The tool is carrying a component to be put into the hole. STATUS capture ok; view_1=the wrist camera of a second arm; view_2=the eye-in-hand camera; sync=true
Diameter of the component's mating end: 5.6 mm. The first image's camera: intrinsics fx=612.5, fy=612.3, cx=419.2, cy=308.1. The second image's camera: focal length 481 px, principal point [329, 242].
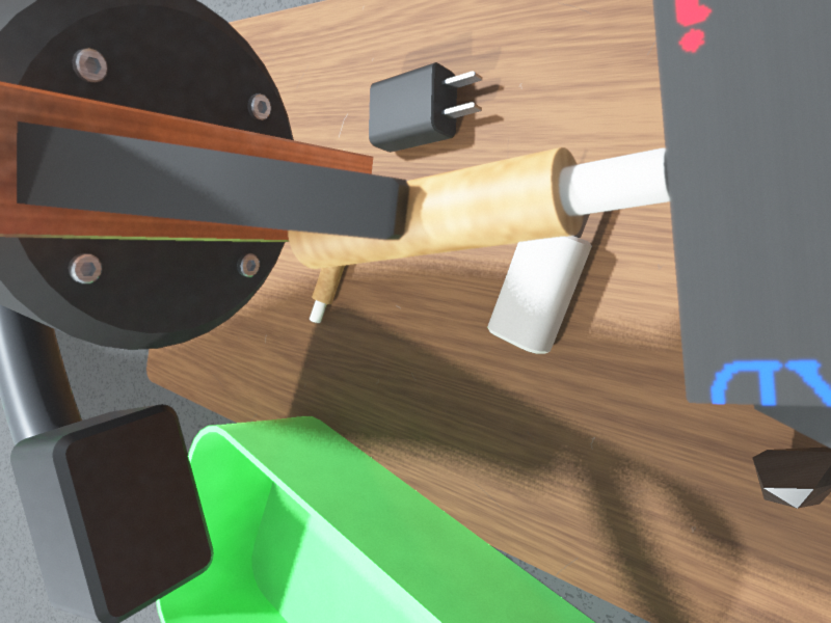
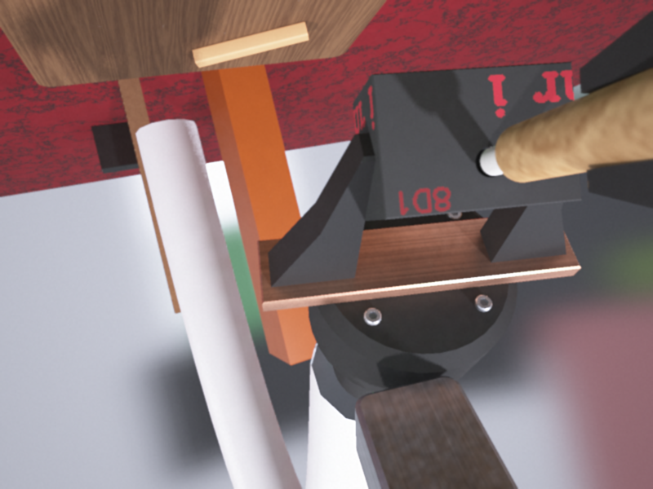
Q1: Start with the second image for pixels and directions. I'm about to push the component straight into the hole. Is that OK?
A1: Yes. It's lined up and straight, so slide it straight in.
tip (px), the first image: [669, 174]
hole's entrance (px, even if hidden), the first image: [688, 169]
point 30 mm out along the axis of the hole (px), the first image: [446, 213]
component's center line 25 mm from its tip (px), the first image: [466, 209]
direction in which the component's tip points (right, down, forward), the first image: [0.82, -0.05, -0.58]
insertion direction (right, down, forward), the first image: [0.81, -0.06, -0.58]
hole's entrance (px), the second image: [489, 162]
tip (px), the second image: [493, 161]
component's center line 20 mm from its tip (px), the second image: [551, 144]
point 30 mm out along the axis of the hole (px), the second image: [585, 133]
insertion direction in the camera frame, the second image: [-0.12, -0.03, 0.99]
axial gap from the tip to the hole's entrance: 1.8 mm
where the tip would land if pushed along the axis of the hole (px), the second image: [489, 162]
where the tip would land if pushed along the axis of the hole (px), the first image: [688, 171]
